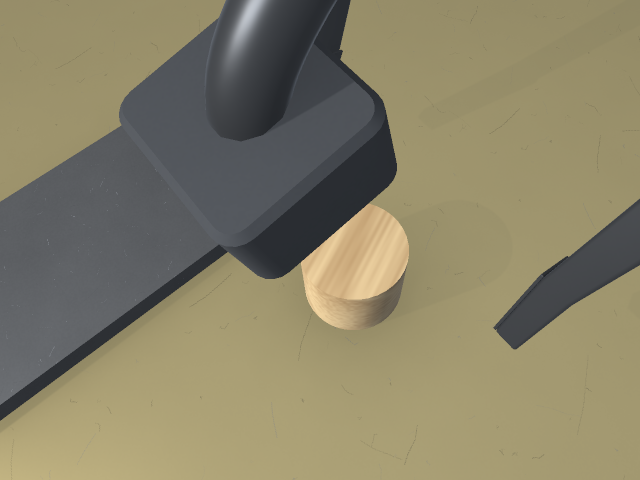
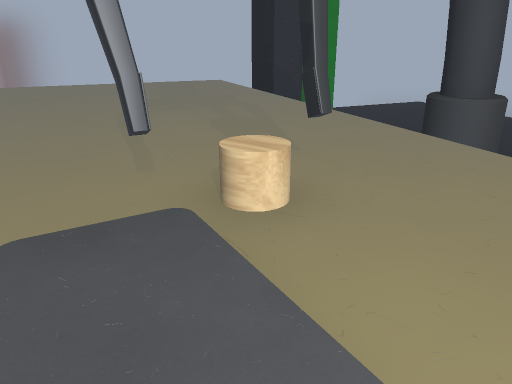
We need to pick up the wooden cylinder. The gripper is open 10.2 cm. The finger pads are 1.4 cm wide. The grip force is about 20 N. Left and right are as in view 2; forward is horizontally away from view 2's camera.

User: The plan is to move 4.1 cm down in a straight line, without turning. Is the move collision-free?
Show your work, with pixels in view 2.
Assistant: Path of the gripper's tip: (239, 123) to (240, 191)
Height above the table: 3.9 cm to -0.3 cm
After 3.7 cm, a finger hits the table at (307, 172).
Answer: No.
